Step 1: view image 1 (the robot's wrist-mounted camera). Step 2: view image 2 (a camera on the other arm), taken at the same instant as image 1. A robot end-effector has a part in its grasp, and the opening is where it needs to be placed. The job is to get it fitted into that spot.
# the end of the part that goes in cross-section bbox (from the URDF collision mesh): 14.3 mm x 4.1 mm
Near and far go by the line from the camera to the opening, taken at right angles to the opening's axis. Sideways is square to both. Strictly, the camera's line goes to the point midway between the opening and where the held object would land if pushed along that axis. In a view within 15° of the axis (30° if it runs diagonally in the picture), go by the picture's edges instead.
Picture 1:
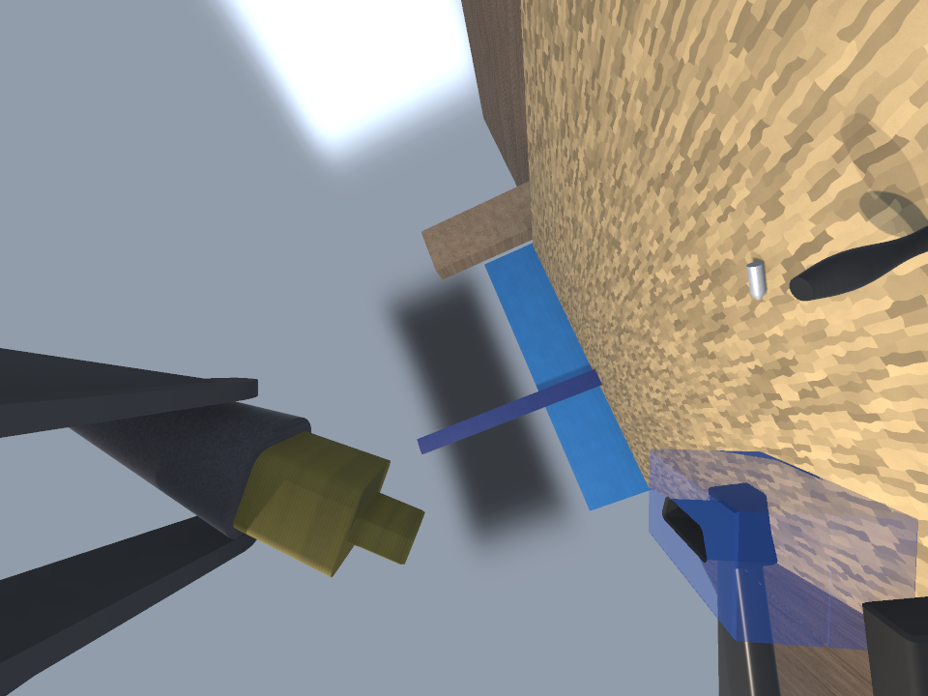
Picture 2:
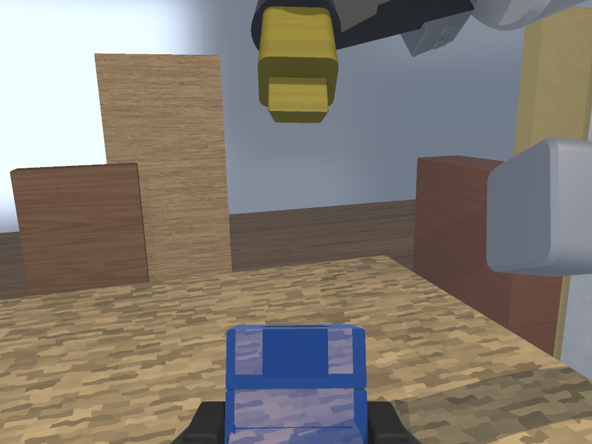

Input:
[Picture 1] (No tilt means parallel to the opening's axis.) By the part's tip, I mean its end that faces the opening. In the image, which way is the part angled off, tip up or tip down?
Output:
Tip down
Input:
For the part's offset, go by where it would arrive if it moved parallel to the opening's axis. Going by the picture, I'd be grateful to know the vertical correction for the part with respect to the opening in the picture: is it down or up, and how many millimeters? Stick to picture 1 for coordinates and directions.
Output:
Up, 4 mm
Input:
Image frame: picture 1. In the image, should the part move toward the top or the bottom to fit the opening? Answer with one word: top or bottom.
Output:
top
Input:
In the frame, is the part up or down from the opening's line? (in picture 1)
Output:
It's down from the line in the frame.
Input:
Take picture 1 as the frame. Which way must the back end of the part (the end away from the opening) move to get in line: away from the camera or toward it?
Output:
Away from the camera
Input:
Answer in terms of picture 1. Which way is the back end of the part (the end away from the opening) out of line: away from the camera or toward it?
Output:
Toward it
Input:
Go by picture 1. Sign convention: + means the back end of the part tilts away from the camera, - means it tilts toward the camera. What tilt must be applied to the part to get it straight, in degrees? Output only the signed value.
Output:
+10
